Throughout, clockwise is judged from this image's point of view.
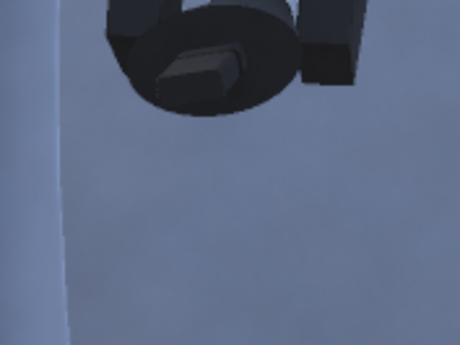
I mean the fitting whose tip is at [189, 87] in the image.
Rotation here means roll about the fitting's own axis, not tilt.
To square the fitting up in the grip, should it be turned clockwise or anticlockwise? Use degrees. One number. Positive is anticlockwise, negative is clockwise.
-12
